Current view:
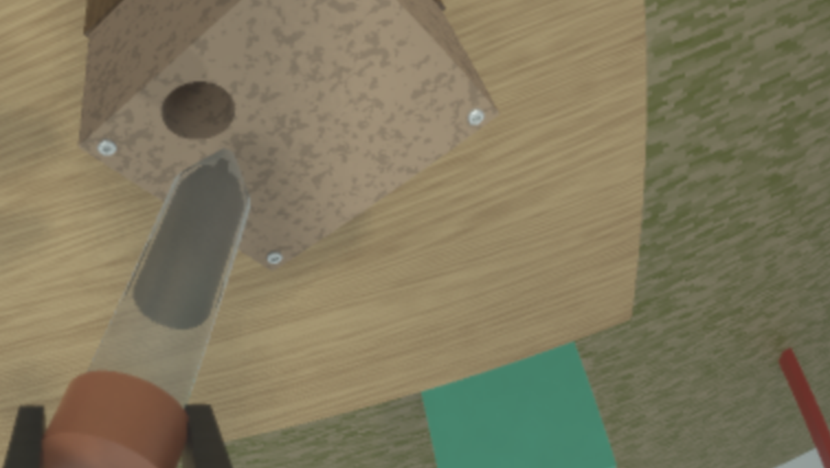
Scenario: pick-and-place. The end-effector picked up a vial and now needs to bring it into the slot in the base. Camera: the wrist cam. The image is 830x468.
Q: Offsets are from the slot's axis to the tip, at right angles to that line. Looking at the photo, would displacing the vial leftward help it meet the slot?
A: Yes
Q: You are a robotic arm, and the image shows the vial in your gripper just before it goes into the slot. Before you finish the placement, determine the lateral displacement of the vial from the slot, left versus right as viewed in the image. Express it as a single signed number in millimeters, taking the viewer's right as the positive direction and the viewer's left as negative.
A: +5.6 mm
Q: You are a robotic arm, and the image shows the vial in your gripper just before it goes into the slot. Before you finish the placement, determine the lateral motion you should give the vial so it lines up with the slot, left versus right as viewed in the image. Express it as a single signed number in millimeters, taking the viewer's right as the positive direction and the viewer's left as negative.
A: -5.6 mm
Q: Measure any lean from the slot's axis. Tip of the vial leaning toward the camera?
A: No
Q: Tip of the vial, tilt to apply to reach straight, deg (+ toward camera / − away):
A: 8°
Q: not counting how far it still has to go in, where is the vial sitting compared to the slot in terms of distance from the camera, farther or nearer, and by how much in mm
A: farther, 2.8 mm
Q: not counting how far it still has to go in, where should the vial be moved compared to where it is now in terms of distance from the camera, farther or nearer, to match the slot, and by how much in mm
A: nearer, 2.8 mm
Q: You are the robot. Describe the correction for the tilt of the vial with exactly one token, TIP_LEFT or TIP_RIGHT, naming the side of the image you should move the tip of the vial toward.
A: TIP_LEFT
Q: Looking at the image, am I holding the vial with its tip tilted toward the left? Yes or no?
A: No
